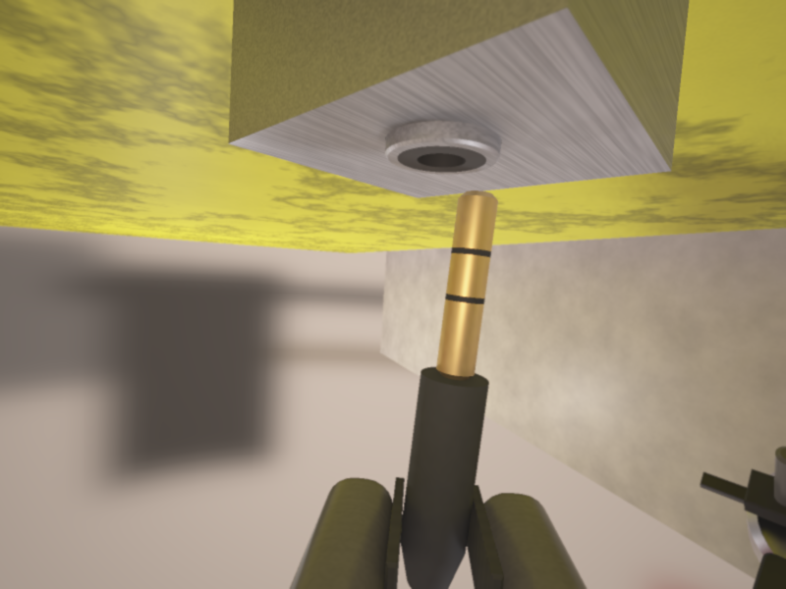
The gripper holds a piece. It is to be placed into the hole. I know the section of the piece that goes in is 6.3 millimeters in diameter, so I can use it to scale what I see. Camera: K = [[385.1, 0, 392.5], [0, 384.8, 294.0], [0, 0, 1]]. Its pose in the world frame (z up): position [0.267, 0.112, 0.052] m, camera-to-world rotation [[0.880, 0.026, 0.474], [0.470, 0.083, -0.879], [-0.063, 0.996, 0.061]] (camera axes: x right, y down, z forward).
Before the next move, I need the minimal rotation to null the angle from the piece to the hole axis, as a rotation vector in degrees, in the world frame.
[-2, 3, 0]
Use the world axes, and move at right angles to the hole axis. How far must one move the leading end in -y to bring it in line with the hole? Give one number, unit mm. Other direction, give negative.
-2.5
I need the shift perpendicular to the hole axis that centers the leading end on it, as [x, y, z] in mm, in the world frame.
[-9.3, 2.5, 0.0]
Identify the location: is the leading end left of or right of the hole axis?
right
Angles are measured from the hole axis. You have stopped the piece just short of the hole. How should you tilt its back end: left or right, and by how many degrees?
Right, 3°
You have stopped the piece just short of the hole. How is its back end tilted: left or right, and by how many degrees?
Left, 3°
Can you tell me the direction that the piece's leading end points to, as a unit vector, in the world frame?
[0.05, 0.03, -1.00]
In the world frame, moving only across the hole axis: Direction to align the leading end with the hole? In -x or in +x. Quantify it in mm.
-x, 9.3 mm
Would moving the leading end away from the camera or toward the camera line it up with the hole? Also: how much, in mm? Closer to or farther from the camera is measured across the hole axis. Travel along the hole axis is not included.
toward, 7.6 mm
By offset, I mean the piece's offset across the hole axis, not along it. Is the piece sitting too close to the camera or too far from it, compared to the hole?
Too far
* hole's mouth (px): (441, 160)
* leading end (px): (478, 193)
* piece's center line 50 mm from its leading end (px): (439, 491)
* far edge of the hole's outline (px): (442, 167)
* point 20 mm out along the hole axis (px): (431, 299)
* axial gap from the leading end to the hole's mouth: 3.0 mm
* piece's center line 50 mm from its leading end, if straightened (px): (456, 494)
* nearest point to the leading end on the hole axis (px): (439, 181)
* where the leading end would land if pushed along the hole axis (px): (480, 175)
